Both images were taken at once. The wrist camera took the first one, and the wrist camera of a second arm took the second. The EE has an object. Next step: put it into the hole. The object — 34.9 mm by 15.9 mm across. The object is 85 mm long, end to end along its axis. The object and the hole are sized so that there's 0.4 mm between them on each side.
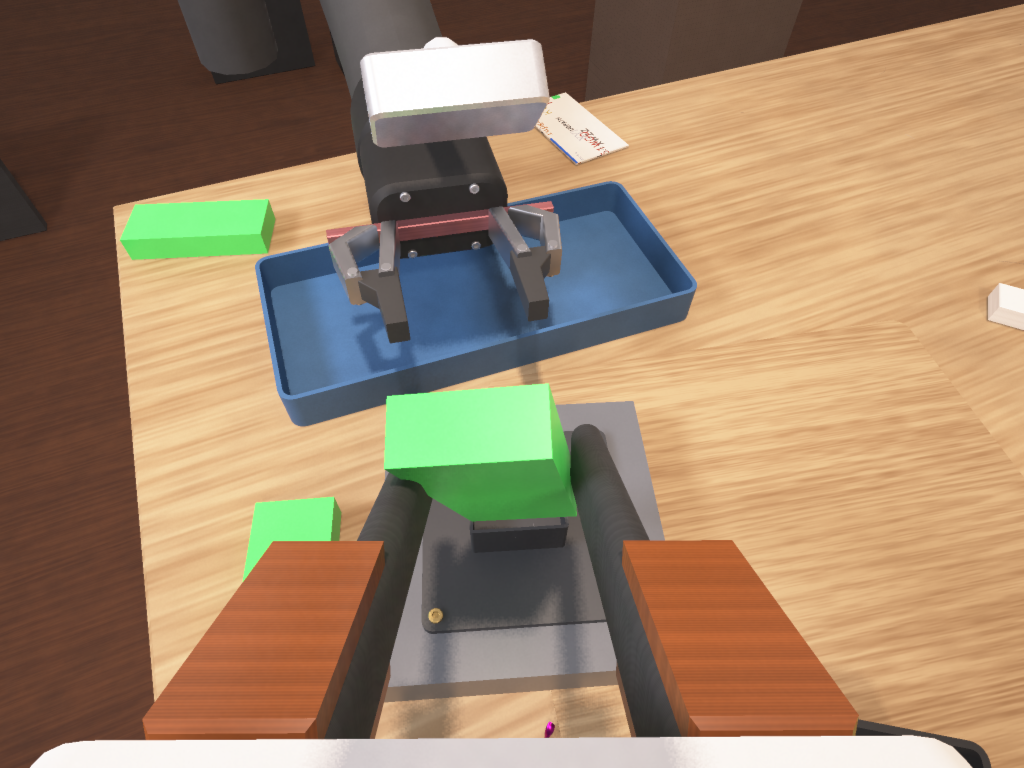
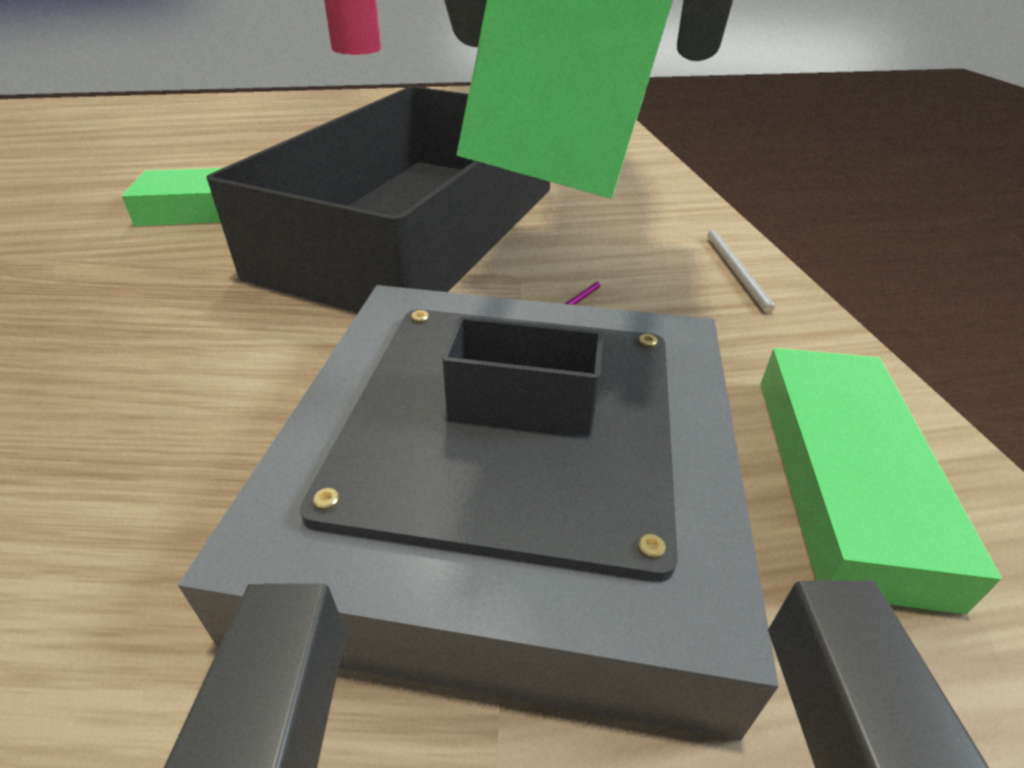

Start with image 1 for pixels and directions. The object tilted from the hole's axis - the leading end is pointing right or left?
right
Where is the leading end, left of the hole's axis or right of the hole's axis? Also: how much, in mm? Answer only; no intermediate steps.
right, 1.6 mm
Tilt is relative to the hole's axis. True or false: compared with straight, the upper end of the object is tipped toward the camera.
True
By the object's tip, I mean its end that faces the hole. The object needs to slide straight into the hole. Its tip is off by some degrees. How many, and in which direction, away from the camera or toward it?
18 degrees, away from the camera.
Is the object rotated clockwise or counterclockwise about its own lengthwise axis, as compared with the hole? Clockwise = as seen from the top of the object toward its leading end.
clockwise
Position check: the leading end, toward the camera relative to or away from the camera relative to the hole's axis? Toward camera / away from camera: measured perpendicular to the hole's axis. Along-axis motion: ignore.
toward
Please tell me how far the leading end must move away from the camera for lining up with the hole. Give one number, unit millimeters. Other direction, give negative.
13.8
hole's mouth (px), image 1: [517, 507]
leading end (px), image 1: [523, 494]
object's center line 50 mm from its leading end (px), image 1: [496, 462]
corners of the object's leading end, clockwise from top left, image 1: [471, 474], [574, 467], [577, 516], [471, 521]
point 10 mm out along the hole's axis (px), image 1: [518, 495]
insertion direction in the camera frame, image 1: [-0.01, 0.60, 0.80]
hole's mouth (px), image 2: [525, 345]
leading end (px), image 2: [538, 175]
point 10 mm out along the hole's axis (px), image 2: [526, 311]
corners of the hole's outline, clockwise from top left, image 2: [462, 319], [598, 333], [594, 373], [447, 357]
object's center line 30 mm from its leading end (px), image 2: [576, 26]
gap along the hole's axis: 37.7 mm
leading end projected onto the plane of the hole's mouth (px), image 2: [532, 314]
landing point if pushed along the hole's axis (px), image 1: [520, 540]
